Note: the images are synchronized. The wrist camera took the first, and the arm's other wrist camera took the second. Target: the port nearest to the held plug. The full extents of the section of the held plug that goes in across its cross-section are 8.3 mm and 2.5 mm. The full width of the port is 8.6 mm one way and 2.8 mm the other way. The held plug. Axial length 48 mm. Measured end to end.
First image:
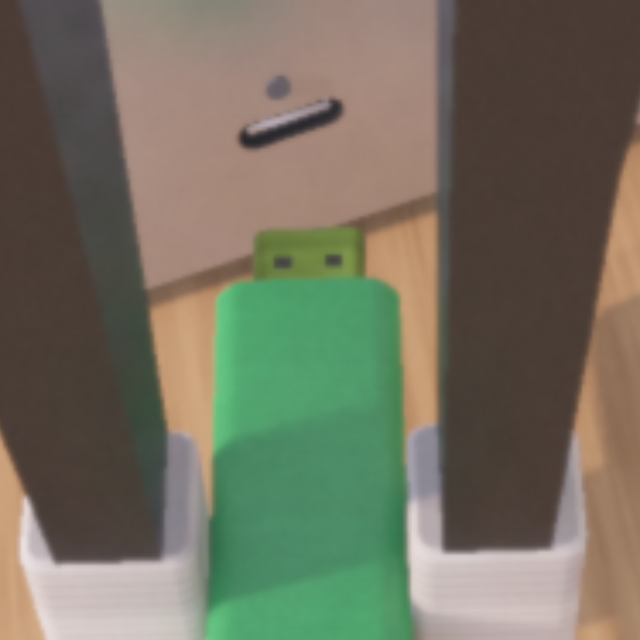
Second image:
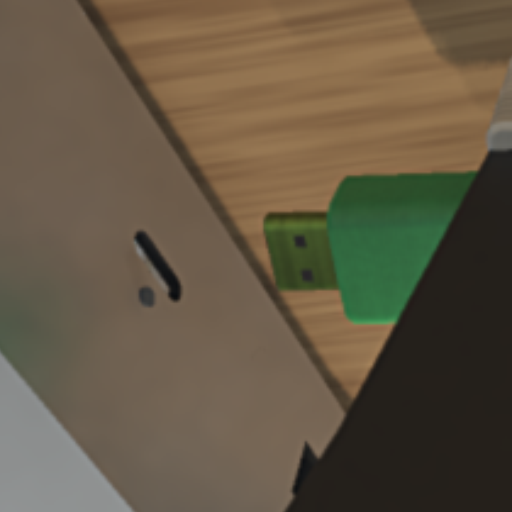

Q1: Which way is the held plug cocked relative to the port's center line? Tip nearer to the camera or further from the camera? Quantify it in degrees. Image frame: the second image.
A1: 8° nearer
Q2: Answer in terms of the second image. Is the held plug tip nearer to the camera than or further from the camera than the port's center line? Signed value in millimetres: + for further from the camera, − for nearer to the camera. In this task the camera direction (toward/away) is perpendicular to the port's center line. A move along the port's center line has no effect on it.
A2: 1
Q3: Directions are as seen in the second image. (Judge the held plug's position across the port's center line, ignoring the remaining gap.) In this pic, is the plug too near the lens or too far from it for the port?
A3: Too far
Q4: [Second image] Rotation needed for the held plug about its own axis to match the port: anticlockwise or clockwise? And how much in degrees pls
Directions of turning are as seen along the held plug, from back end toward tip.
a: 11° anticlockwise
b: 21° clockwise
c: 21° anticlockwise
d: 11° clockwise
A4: a
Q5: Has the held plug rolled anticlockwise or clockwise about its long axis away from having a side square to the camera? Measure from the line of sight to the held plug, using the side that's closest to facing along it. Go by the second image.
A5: Anticlockwise
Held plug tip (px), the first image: x=309, y=236
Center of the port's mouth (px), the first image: x=291, y=124
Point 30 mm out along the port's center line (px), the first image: x=384, y=425
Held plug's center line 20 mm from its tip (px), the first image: x=309, y=463
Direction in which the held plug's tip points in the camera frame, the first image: [-0.02, -0.83, 0.55]
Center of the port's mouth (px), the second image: x=158, y=266
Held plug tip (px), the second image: x=272, y=252
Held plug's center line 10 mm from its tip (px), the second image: x=376, y=249
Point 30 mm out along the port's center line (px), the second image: x=448, y=203
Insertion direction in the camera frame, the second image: [-0.95, 0.20, 0.24]
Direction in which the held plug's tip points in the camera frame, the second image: [-0.99, 0.03, 0.10]
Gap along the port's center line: 12 mm
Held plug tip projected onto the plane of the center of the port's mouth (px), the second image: x=164, y=275
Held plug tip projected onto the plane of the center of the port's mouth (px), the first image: x=276, y=128
